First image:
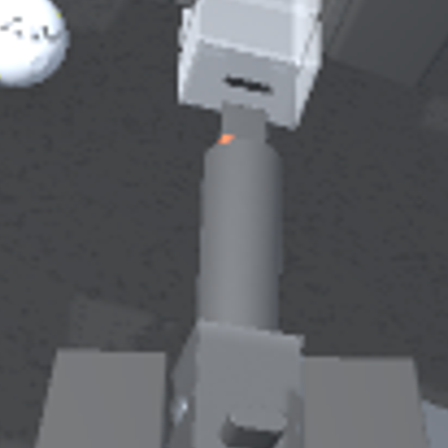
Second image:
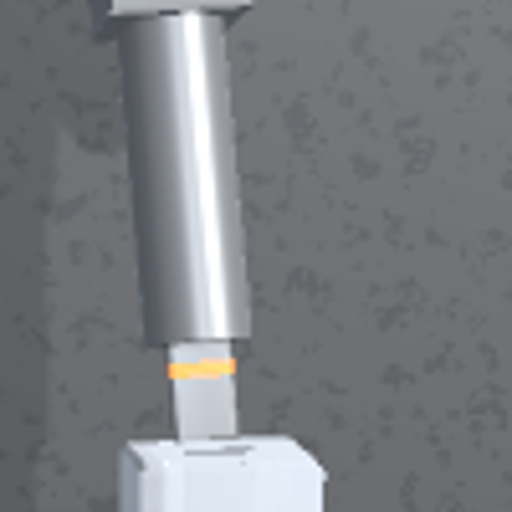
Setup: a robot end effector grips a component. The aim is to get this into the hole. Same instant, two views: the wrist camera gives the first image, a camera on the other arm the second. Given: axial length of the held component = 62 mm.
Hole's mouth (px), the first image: [248, 85]
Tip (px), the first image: [244, 108]
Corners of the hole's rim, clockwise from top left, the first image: [226, 75], [273, 86], [270, 95], [223, 84]
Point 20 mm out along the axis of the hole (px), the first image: [245, 235]
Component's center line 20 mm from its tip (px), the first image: [238, 296]
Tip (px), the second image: [206, 439]
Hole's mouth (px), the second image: [219, 450]
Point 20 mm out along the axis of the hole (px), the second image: [222, 119]
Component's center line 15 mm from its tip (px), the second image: [184, 197]
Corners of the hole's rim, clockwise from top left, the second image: [183, 450], [252, 448], [255, 451], [186, 453]
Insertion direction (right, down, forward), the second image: [0.01, 0.99, 0.16]
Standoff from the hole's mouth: 0.3 mm
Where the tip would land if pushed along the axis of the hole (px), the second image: [206, 443]
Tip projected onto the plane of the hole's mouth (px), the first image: [244, 106]
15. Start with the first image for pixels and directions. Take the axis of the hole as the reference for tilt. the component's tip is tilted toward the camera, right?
yes
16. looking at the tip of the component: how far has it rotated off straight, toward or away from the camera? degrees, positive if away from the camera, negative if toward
-13°
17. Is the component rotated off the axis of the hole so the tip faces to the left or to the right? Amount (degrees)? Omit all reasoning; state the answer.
1 degree right
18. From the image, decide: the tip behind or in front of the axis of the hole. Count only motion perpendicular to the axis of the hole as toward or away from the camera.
Behind
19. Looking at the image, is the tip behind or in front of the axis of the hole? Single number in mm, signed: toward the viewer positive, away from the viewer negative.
-2.4
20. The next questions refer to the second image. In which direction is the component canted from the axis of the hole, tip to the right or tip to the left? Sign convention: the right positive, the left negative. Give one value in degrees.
6
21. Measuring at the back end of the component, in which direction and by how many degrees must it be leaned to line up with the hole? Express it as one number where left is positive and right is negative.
-6°
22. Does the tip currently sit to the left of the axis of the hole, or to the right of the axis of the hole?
Left
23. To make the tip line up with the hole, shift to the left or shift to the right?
Right
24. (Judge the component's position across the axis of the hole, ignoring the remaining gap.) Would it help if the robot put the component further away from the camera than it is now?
No
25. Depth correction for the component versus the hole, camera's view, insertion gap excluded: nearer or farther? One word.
nearer
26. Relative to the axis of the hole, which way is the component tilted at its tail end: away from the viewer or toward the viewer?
Away
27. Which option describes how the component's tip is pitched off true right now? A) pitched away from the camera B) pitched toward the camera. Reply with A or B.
B
